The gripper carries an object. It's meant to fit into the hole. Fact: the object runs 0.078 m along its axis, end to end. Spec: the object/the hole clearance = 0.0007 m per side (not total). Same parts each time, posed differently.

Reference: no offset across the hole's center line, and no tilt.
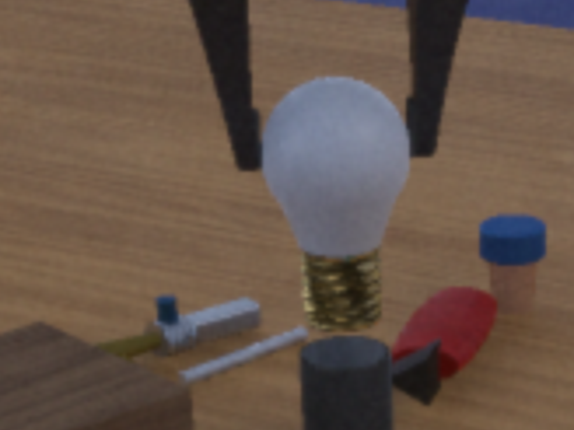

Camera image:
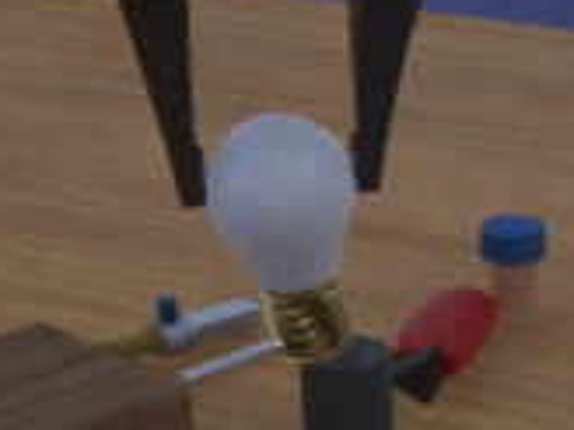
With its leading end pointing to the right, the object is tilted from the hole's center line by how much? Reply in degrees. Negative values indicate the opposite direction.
9
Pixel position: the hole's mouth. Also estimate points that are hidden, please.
(344, 351)
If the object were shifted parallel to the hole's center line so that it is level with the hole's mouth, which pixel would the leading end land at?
(316, 354)

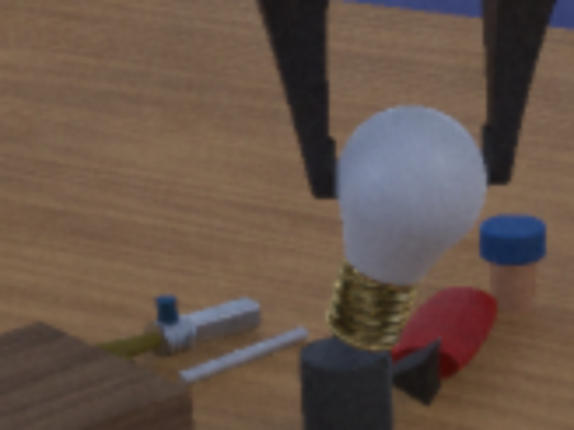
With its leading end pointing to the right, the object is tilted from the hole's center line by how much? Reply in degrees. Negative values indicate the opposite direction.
-18
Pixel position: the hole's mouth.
(344, 351)
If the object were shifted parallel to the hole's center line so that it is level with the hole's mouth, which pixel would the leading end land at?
(362, 352)

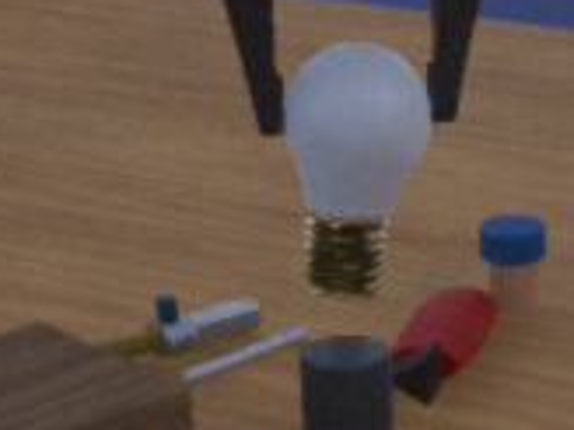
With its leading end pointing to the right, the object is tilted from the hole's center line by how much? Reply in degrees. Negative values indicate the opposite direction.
-8
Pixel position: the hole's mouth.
(344, 351)
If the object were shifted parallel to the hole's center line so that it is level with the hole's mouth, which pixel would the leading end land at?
(342, 349)

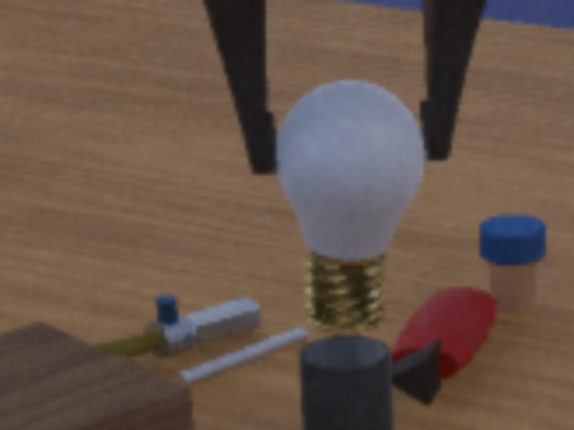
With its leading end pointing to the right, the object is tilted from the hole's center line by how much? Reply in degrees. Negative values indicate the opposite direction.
-4
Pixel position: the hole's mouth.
(344, 351)
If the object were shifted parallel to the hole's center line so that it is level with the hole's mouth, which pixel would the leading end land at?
(345, 348)

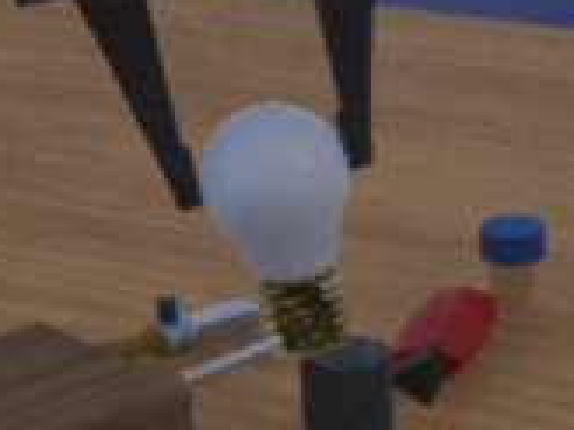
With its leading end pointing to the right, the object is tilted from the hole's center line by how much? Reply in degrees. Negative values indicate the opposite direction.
10
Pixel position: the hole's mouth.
(344, 351)
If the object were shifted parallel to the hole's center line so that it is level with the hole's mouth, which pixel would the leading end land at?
(314, 359)

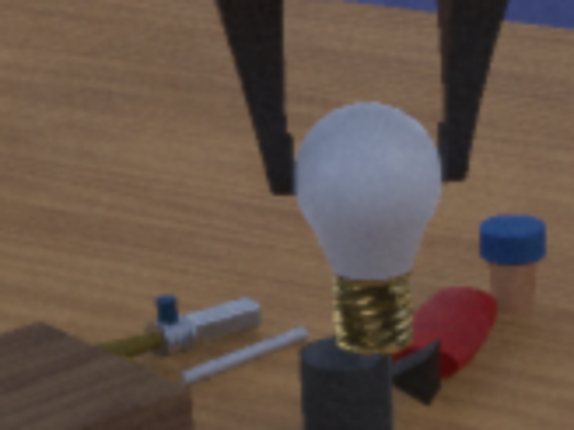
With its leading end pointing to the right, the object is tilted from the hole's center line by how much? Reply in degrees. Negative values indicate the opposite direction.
0
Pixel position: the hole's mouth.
(344, 351)
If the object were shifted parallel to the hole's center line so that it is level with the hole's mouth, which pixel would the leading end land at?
(374, 348)

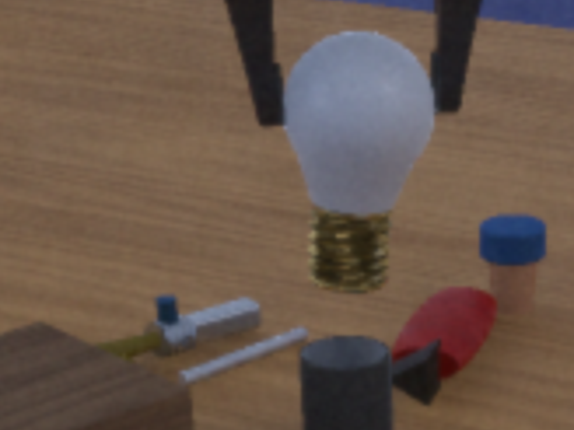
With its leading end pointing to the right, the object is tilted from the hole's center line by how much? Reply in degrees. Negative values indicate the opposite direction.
-6
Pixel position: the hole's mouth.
(344, 351)
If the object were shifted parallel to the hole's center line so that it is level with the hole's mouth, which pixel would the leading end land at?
(350, 360)
